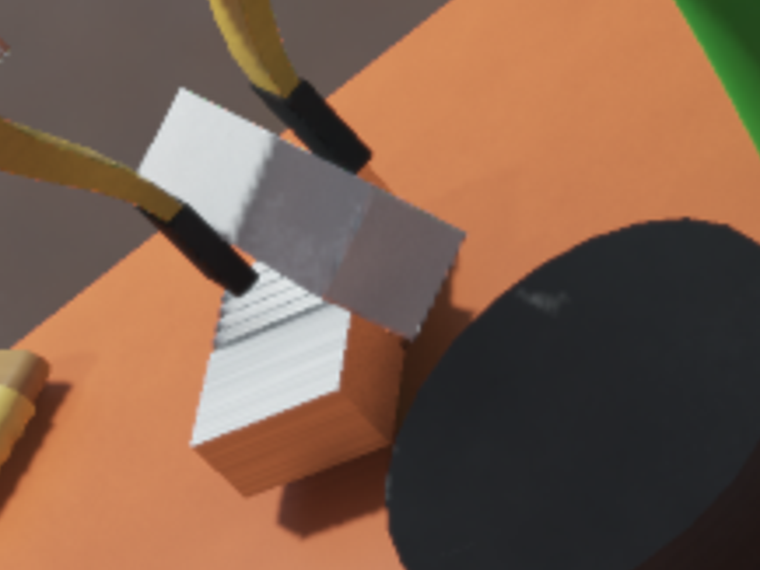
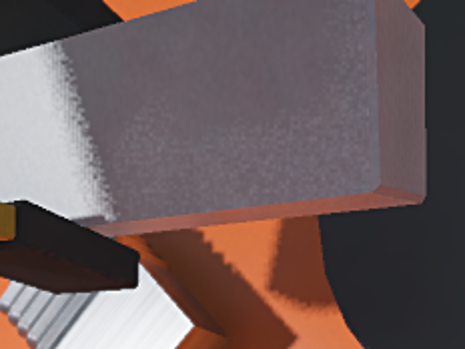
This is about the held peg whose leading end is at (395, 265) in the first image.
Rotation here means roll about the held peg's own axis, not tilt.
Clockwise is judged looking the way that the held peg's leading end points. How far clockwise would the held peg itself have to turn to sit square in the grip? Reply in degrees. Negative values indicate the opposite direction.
-18

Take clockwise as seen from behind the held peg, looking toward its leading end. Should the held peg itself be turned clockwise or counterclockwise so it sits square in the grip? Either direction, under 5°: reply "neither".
counterclockwise

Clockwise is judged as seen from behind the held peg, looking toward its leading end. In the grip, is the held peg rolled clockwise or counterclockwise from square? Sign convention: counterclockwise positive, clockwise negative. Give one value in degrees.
-18

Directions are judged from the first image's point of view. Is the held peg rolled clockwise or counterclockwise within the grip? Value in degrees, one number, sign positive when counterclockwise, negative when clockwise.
18
